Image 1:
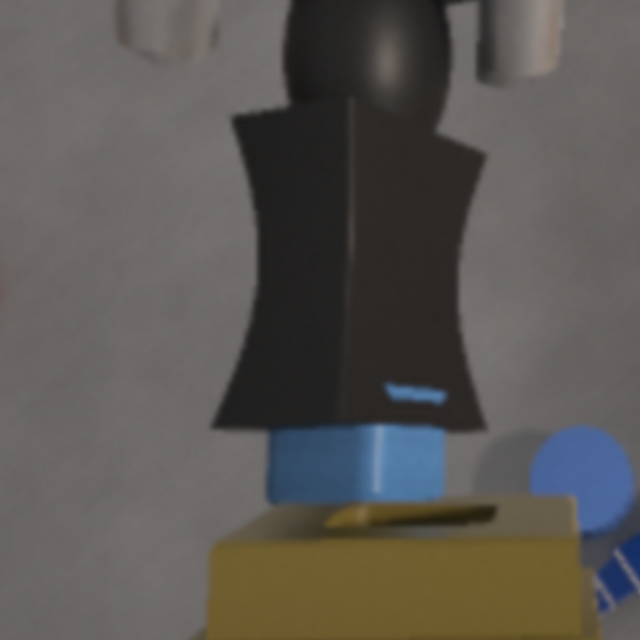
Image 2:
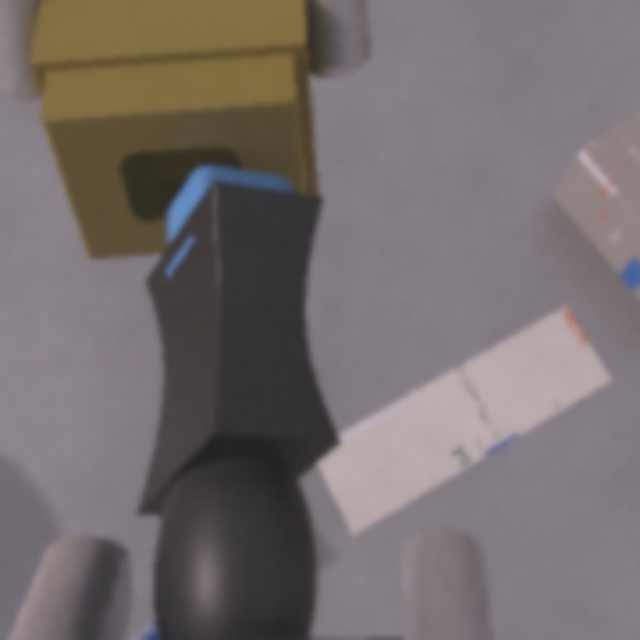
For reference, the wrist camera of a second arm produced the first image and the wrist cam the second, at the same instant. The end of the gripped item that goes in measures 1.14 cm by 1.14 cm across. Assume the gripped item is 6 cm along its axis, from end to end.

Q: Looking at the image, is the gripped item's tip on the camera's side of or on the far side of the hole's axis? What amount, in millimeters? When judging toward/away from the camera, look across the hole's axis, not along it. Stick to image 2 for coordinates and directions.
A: far side, 0.5 mm

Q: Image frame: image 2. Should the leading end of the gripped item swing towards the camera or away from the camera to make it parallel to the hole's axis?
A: away

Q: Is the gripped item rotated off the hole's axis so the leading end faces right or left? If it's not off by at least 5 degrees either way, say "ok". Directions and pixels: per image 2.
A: ok

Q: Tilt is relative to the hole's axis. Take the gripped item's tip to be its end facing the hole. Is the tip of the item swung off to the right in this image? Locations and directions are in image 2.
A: No.

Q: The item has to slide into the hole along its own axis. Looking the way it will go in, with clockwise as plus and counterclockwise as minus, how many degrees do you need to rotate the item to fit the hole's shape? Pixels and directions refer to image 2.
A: -26°

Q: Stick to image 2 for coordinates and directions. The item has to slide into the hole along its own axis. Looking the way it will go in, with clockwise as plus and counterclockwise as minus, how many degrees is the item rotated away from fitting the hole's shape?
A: +26°

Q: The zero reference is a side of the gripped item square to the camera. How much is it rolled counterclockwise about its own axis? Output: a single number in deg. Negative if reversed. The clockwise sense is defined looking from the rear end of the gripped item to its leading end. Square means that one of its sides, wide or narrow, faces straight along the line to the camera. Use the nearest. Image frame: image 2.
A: -21

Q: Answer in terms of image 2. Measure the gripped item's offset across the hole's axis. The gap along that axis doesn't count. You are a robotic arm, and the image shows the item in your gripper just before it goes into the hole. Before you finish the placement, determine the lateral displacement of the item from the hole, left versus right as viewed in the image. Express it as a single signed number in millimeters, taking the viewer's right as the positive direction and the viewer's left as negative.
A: +5.0 mm

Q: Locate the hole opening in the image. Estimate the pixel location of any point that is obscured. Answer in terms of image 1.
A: (414, 515)

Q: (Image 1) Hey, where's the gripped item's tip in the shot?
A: (356, 502)

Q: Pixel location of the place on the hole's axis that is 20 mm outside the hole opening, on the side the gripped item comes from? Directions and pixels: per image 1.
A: (418, 260)

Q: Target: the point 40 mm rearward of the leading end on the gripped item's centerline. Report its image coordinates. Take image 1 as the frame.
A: (369, 33)

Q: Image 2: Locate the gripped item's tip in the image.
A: (230, 196)

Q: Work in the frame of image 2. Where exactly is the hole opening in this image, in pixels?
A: (184, 186)

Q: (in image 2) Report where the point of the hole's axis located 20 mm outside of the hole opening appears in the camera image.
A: (176, 352)

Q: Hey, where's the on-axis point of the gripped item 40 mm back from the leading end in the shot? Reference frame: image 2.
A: (235, 593)

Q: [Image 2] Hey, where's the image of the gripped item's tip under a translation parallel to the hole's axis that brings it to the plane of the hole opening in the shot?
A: (230, 189)

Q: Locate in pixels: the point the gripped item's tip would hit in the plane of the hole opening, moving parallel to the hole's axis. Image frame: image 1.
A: (355, 514)
